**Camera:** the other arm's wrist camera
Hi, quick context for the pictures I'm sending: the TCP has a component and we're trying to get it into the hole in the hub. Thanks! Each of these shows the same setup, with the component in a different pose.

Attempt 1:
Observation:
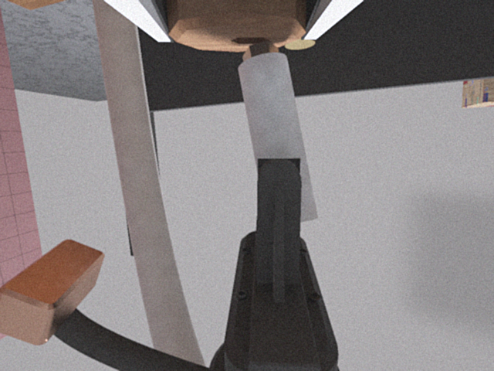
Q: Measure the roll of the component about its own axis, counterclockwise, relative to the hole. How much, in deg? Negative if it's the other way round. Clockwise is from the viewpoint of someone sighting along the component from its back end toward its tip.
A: 8
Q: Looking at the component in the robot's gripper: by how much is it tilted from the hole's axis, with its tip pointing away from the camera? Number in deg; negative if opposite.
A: 20
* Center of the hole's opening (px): (249, 42)
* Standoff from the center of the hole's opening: 2.8 mm

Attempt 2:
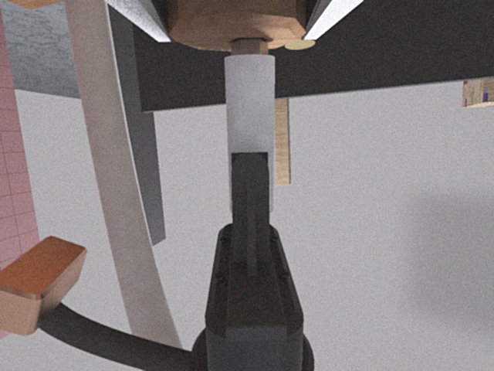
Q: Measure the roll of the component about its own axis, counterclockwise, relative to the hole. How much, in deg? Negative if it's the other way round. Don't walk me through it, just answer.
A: 0
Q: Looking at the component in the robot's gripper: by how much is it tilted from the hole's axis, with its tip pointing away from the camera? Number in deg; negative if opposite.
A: 0
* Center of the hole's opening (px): (249, 42)
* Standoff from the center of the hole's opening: 0.1 mm

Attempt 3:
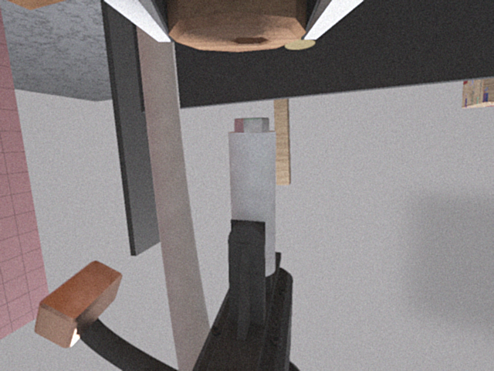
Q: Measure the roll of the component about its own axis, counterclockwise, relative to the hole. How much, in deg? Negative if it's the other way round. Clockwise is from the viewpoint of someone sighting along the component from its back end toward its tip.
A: -1
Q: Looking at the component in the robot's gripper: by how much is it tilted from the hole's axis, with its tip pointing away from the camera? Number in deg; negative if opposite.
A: 1
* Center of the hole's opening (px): (249, 42)
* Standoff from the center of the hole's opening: 29.0 mm
